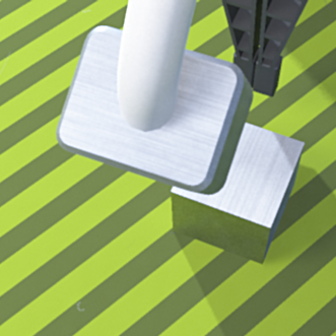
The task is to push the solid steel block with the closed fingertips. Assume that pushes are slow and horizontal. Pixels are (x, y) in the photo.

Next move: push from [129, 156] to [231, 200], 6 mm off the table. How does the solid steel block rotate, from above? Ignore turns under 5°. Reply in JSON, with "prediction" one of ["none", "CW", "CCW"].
{"prediction": "none"}
